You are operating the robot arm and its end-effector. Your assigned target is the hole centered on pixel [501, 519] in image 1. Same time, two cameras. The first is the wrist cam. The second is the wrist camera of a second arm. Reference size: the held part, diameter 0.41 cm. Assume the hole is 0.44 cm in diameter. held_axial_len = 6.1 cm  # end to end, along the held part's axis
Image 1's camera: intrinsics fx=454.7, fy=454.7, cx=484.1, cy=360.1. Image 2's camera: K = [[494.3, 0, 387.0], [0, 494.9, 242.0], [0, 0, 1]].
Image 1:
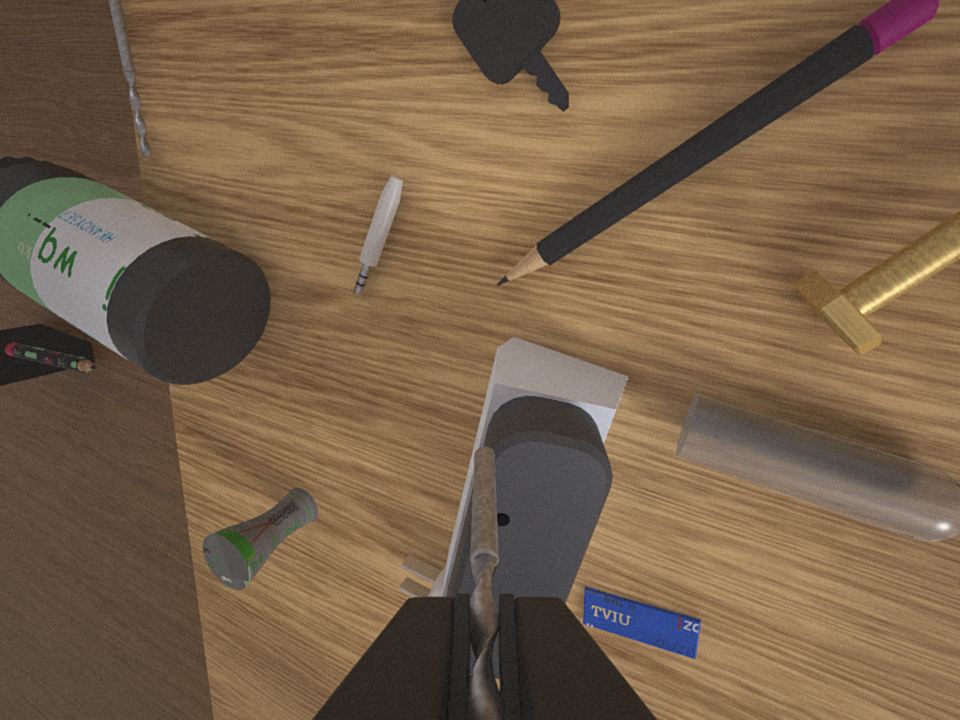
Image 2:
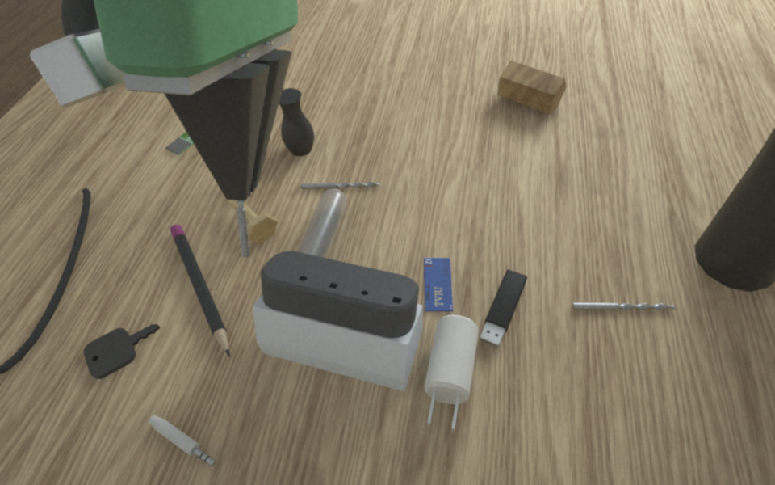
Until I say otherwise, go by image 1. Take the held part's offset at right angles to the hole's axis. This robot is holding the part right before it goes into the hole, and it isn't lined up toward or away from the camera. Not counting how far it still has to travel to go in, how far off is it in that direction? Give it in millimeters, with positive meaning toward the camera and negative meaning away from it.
+28.5 mm

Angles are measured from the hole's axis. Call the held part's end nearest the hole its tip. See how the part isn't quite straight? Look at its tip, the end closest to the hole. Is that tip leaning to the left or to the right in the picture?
Left

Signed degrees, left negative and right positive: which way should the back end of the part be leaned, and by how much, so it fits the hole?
-3°
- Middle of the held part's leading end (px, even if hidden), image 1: (484, 454)
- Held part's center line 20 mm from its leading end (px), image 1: (484, 525)
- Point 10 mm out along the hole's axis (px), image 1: (500, 549)
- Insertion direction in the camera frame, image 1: [0.06, -0.38, 0.93]
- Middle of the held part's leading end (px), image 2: (245, 255)
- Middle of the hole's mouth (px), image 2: (302, 278)
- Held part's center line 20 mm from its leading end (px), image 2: (242, 221)
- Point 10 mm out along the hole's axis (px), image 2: (302, 263)
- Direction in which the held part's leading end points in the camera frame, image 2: [-0.06, 0.87, 0.49]
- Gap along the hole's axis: 14.1 mm
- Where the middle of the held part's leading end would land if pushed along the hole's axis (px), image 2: (248, 277)
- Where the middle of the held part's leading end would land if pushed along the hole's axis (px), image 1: (487, 419)
